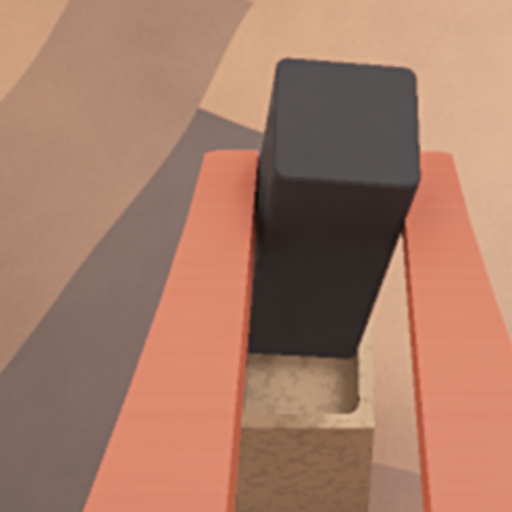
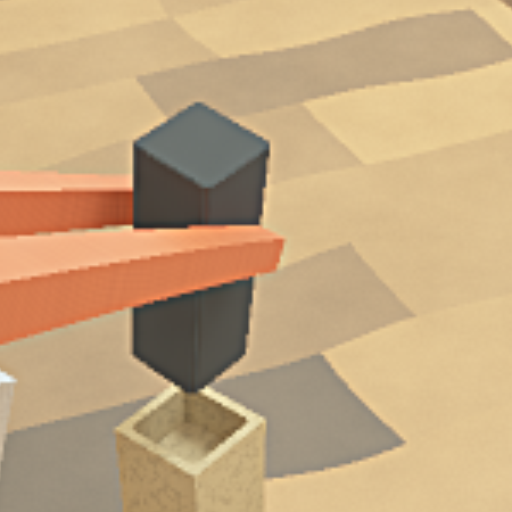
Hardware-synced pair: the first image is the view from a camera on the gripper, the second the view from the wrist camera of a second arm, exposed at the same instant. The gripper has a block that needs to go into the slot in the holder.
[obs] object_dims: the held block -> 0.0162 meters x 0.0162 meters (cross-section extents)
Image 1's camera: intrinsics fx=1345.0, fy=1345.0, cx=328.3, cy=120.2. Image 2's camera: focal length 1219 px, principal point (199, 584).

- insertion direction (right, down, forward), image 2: [0.03, 0.65, 0.76]
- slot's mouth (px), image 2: (190, 424)
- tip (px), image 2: (188, 353)

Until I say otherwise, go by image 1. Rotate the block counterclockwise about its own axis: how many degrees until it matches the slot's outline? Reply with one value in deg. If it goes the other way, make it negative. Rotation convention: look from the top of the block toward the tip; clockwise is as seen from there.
0
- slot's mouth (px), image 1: (301, 360)

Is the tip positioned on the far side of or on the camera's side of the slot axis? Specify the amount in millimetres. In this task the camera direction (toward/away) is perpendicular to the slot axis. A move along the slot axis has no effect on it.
0 mm
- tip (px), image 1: (299, 302)

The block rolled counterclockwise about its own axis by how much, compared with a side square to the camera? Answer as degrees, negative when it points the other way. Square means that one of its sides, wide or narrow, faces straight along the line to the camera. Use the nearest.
13

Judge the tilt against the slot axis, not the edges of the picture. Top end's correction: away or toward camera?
away

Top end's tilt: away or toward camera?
toward
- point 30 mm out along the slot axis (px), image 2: (184, 299)
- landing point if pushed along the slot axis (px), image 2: (191, 422)

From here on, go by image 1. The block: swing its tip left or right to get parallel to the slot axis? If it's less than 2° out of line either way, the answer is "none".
right

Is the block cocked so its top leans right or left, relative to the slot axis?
right
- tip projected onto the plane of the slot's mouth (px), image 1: (301, 357)
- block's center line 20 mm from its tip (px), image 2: (194, 271)
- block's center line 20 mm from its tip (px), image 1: (317, 234)

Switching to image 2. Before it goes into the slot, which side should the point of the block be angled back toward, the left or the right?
It should be angled back toward the right.

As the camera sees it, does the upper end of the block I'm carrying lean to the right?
Yes
